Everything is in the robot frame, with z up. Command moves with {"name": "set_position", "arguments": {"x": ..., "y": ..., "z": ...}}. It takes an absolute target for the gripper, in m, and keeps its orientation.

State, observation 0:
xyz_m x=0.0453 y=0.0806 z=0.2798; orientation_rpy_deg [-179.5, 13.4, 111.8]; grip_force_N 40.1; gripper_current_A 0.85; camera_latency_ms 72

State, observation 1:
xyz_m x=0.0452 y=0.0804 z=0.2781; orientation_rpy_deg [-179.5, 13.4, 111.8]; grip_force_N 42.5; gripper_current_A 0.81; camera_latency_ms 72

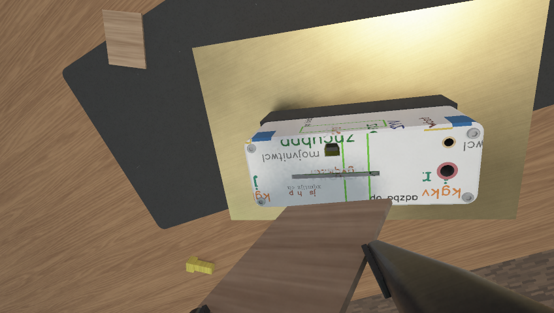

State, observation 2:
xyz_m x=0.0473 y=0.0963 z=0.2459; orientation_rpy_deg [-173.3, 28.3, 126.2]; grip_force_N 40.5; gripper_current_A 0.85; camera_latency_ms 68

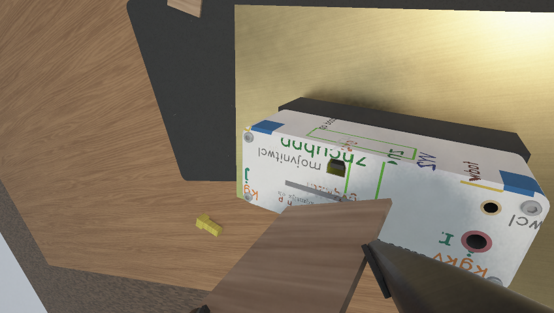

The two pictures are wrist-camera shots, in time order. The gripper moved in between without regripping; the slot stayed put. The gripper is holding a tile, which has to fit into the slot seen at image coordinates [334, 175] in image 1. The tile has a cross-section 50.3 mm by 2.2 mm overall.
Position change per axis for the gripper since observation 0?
x=0.0020 y=0.0157 z=-0.0339
